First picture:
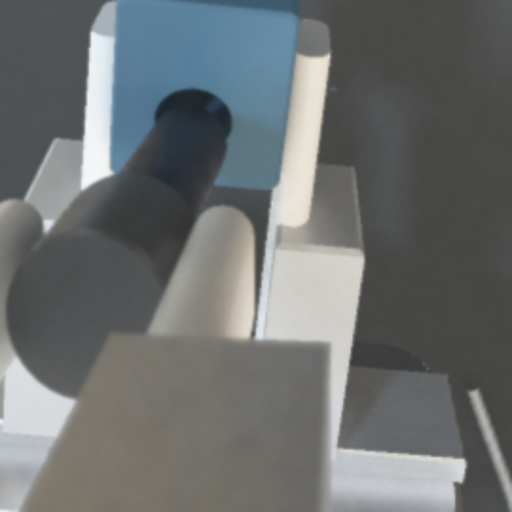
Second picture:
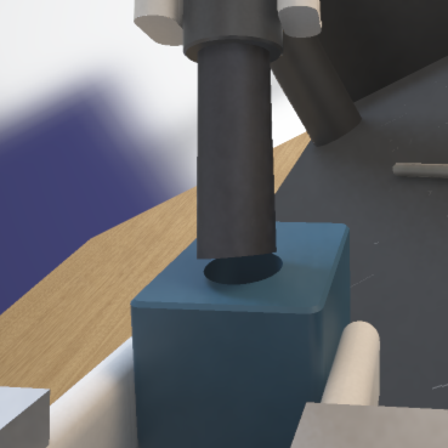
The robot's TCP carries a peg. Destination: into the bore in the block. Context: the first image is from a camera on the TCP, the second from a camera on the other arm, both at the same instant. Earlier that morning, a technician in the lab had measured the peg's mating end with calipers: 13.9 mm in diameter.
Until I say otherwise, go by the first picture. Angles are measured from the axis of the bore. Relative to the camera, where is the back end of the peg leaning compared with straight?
Toward the camera
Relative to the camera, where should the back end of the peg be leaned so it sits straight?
Away from the camera
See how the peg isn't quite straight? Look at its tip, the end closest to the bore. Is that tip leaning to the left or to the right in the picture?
Right
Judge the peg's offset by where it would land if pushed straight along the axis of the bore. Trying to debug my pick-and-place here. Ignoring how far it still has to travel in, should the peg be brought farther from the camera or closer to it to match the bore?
Closer
